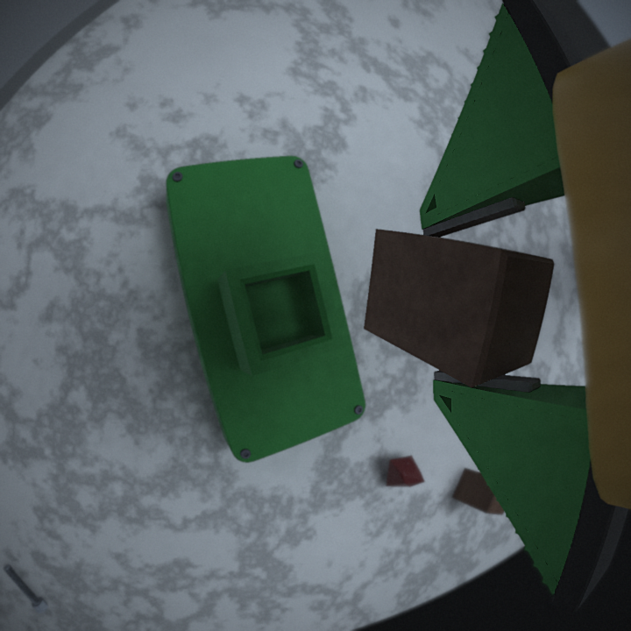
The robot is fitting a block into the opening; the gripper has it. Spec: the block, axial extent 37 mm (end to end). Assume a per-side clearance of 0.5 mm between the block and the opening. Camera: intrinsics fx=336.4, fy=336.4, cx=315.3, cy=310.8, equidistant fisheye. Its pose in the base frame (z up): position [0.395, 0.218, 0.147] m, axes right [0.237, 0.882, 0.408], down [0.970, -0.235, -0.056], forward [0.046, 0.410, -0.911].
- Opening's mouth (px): (288, 310)
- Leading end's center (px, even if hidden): (404, 279)
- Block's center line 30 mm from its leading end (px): (495, 308)
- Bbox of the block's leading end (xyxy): [364, 232, 438, 323]
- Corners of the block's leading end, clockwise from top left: (375, 232), (438, 240), (426, 317), (364, 323)
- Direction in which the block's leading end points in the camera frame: [-0.48, -0.28, 0.84]
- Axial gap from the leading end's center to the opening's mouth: 48 mm
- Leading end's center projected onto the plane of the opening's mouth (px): (328, 295)
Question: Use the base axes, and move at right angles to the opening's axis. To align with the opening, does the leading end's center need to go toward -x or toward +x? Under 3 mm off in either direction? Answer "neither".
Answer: neither
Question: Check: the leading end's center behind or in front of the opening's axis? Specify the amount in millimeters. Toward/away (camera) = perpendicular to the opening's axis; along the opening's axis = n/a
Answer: Behind, 18 mm
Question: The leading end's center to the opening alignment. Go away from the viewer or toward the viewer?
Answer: Toward
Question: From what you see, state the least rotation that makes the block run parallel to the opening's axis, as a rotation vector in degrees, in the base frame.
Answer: [1, -20, 0]
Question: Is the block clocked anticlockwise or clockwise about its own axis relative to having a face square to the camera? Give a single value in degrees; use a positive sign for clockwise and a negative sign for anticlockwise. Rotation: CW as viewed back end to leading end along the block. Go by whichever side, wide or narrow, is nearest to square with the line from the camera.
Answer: -12
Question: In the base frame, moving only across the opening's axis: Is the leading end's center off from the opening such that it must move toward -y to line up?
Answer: Yes
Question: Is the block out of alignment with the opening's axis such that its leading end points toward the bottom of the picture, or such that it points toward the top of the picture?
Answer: Up
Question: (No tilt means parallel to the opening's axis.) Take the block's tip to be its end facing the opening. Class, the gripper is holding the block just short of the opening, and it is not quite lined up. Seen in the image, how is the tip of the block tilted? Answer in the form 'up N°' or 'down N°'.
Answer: up 20°
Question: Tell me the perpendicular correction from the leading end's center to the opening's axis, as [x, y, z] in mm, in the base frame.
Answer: [1.8, -17.9, 0.0]
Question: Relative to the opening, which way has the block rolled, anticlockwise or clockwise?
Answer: Clockwise
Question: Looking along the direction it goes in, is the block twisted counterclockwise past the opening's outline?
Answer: No.
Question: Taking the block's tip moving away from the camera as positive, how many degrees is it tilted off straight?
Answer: -2°
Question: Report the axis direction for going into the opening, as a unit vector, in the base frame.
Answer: [0.00, 0.00, -1.00]
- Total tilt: 20°
